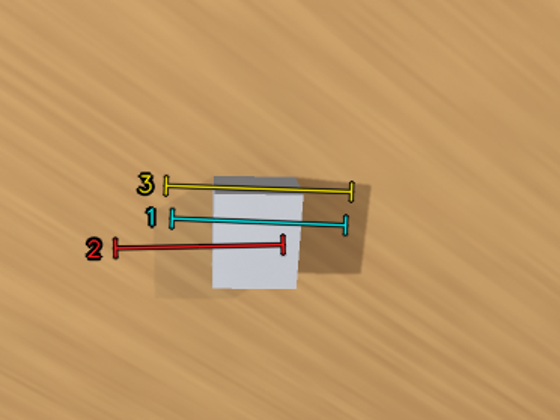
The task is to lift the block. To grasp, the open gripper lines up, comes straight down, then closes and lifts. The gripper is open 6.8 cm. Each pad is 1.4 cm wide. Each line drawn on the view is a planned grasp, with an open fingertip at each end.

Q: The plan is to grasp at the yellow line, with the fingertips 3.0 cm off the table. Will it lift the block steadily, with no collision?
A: No
